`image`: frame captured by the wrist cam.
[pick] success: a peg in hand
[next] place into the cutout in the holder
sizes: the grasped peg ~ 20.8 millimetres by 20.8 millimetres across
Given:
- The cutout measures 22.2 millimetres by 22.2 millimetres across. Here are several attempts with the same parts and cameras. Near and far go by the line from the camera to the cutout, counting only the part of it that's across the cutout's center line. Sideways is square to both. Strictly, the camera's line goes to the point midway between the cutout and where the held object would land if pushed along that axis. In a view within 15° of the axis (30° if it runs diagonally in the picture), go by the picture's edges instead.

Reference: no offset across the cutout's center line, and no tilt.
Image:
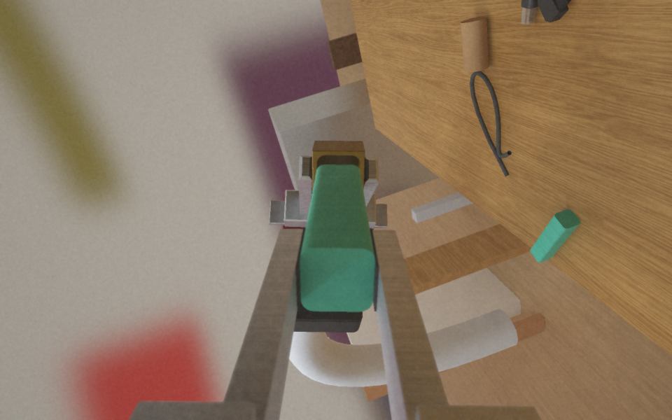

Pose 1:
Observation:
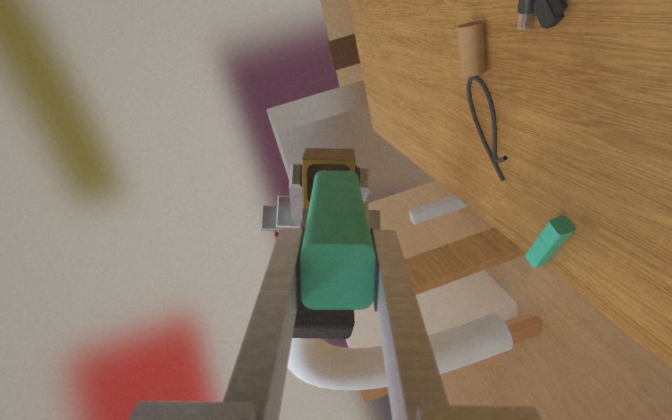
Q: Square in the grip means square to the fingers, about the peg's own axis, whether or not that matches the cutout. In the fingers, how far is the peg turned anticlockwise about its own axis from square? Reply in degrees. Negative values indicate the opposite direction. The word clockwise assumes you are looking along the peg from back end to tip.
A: 0
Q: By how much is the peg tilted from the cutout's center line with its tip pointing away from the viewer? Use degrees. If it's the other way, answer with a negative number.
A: +3
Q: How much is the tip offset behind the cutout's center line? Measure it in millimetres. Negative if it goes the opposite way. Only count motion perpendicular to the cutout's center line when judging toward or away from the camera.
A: -0.7

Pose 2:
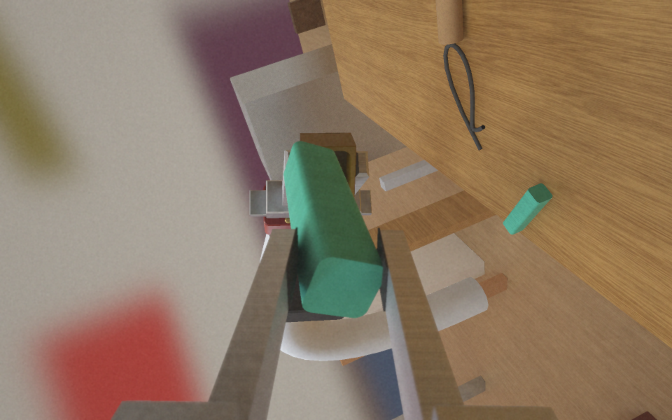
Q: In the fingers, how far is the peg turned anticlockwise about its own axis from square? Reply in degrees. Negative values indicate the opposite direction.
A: -20
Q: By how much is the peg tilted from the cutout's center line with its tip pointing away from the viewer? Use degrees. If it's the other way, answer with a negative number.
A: -5
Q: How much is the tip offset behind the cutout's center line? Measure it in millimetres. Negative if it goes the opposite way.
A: -7.2

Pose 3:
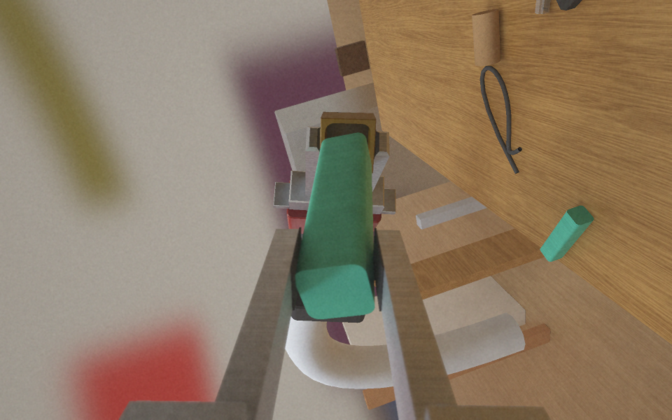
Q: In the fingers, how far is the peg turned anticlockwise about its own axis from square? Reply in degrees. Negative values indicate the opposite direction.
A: +14
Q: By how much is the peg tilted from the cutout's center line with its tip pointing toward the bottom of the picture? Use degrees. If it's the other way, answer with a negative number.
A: -15
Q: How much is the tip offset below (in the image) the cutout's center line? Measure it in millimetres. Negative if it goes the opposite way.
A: +1.8

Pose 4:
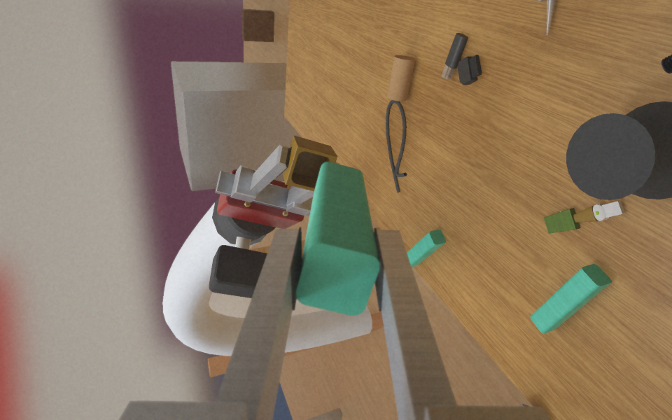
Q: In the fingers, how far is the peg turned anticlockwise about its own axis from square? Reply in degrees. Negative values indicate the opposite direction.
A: -15
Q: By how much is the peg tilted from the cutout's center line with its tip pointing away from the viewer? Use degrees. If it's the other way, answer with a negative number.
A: +8
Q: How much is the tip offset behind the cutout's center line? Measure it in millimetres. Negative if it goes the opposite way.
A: -11.9

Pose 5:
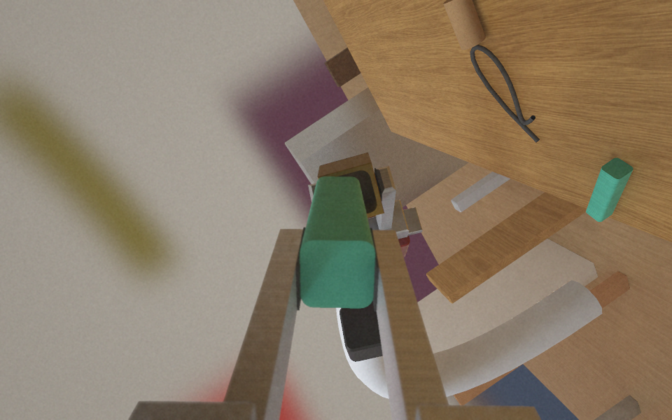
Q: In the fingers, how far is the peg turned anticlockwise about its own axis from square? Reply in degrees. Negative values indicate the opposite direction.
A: 0
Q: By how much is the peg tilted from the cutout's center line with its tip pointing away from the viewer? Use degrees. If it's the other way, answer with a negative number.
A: +3
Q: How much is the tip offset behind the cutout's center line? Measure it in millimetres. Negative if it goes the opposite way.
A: +0.4

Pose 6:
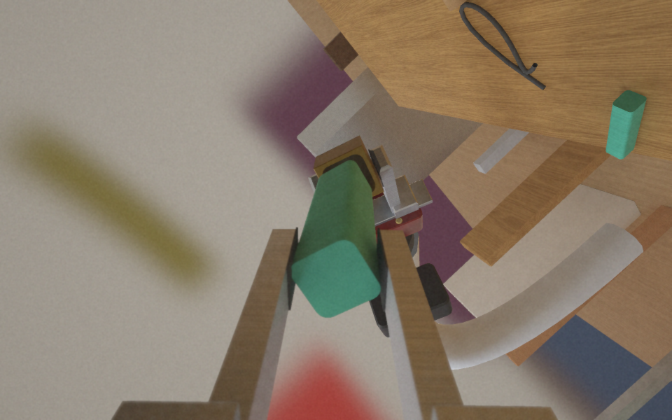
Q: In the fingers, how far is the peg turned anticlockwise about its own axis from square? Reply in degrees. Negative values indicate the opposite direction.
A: +31
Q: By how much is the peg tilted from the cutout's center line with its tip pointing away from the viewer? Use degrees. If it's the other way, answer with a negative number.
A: 0
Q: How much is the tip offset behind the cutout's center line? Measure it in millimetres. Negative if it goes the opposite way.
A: -0.2

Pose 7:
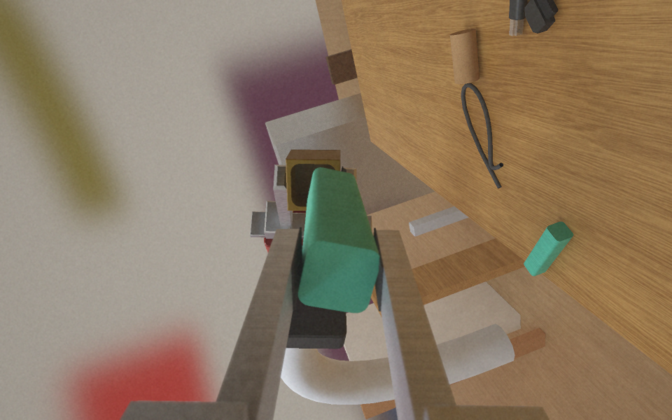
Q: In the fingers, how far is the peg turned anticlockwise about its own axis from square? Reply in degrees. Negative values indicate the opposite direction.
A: -12
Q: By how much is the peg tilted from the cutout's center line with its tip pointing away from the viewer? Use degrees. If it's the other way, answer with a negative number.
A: +1
